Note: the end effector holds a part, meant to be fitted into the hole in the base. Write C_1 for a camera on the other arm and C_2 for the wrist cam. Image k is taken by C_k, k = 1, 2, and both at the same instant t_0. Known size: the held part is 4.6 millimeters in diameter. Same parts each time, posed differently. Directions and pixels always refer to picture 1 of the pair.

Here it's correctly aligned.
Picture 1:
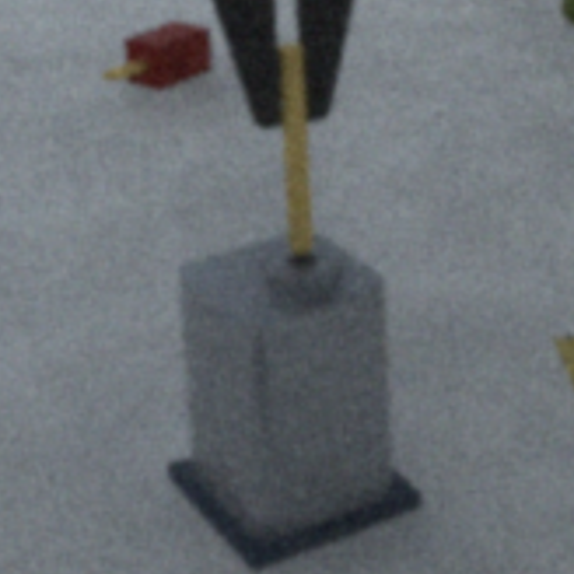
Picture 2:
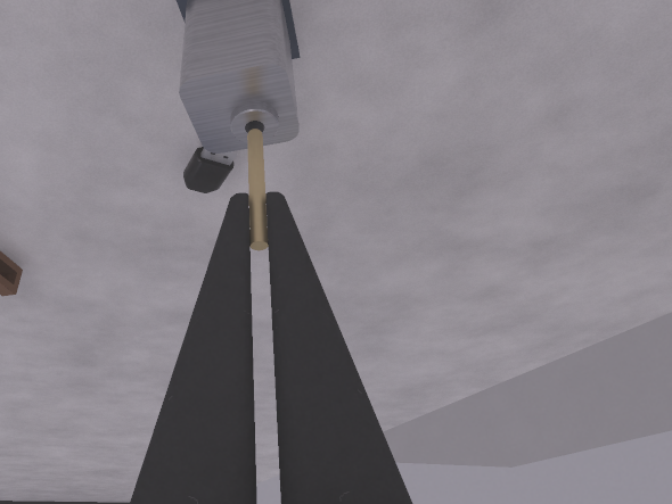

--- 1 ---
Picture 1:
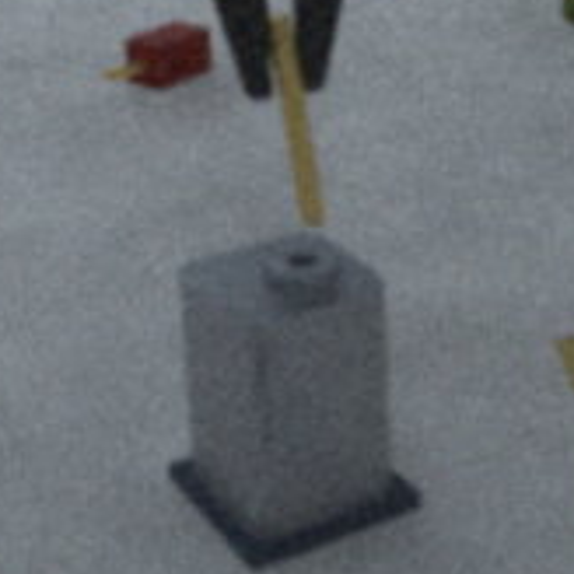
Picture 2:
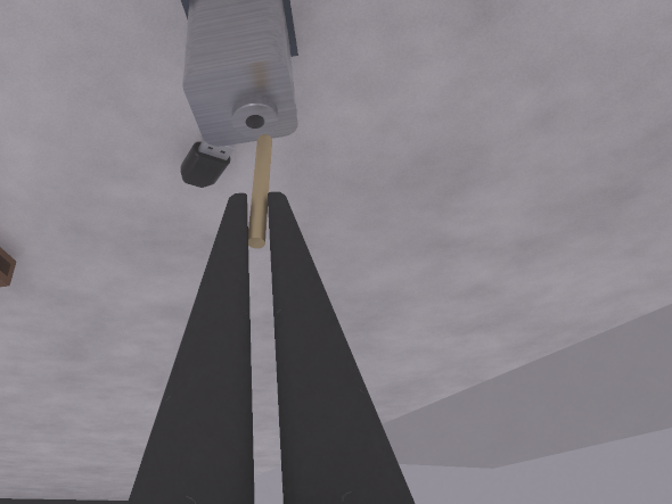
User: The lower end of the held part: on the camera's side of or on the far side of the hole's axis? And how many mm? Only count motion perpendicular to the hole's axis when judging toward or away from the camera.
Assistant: 0.7 mm to the far side
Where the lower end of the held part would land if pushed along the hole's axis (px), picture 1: [316, 257]

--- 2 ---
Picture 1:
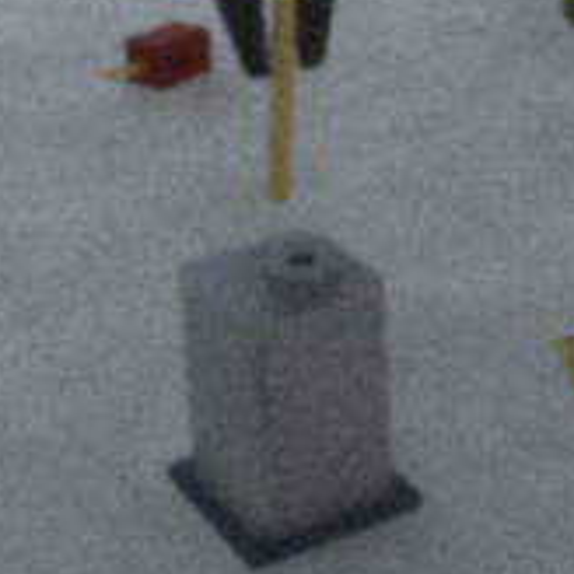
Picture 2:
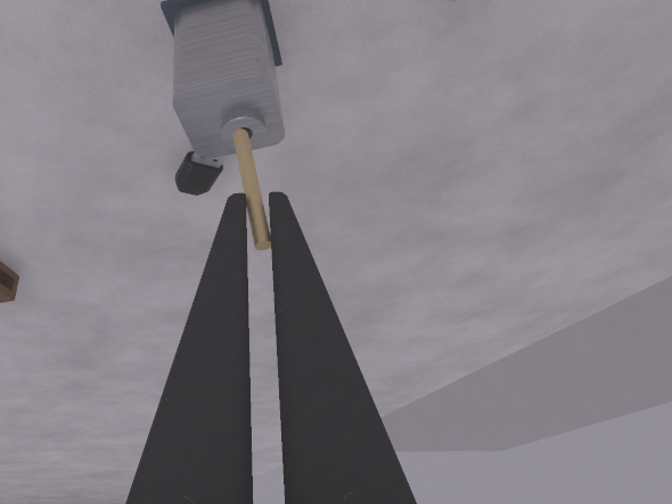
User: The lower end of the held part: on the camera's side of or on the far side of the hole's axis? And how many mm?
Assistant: 9.0 mm to the far side
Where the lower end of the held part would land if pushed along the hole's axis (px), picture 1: [279, 241]

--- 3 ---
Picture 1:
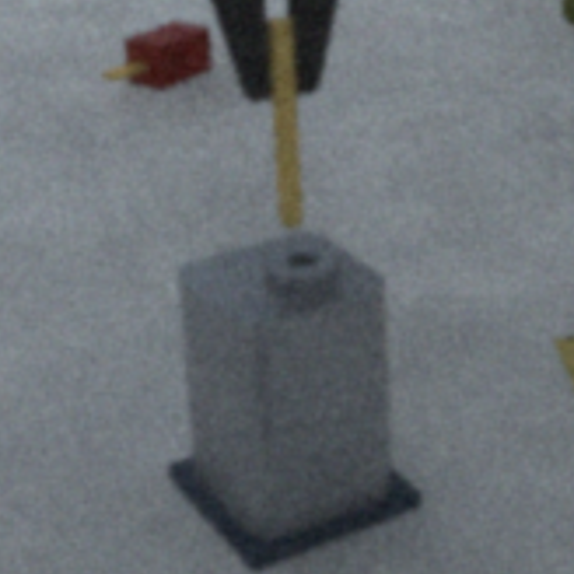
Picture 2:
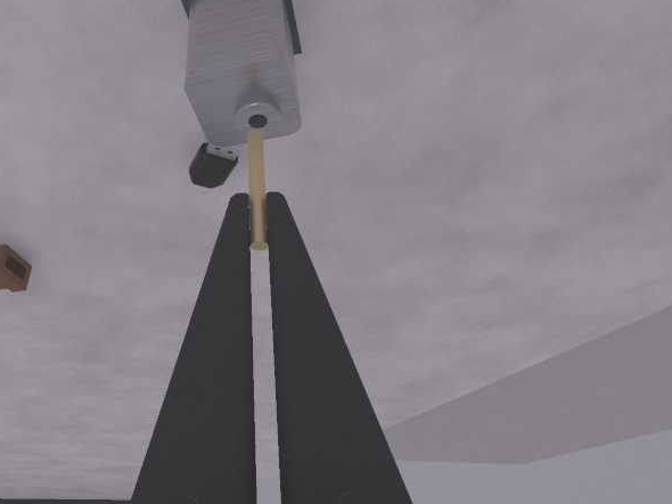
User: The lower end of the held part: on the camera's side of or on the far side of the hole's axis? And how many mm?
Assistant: 1.6 mm to the far side
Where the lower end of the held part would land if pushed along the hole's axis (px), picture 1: [293, 256]

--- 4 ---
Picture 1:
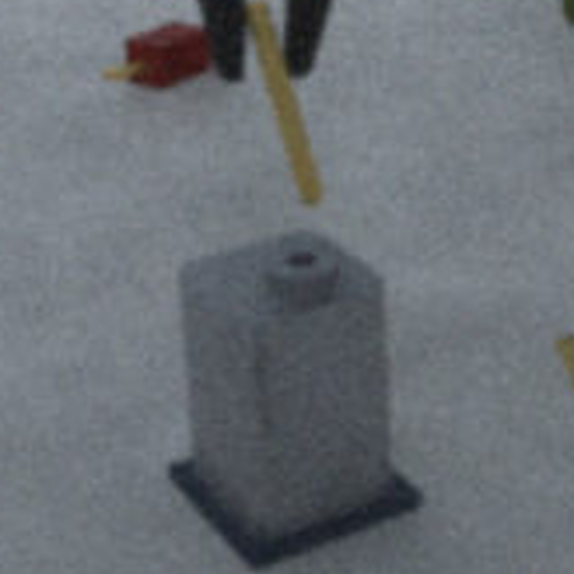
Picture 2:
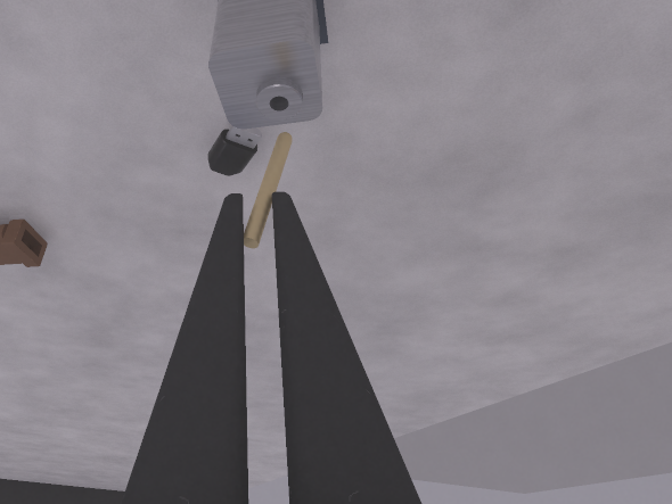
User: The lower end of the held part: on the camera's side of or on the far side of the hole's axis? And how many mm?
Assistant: 1.0 mm to the camera's side
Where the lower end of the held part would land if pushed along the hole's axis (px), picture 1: [317, 261]

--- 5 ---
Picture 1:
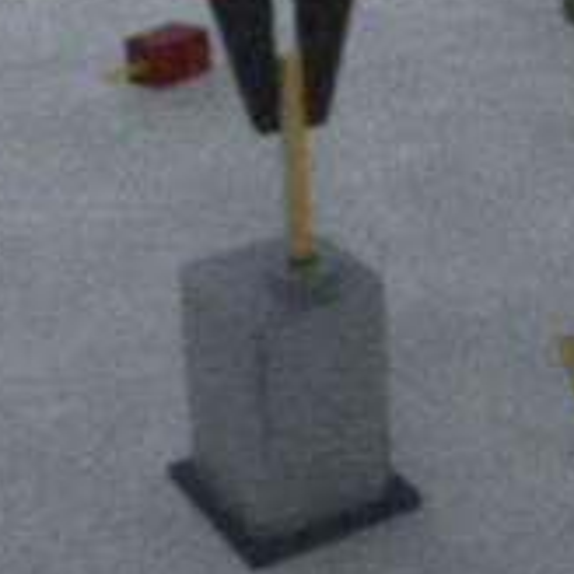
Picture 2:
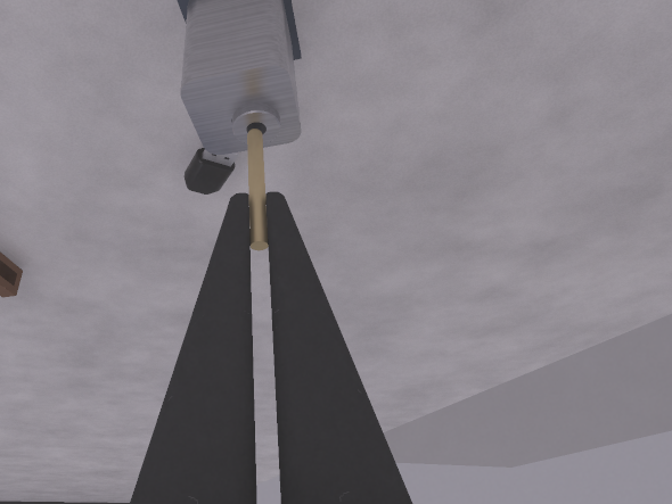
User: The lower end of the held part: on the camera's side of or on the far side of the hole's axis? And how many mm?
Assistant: 0.5 mm to the camera's side
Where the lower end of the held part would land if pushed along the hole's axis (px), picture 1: [300, 261]
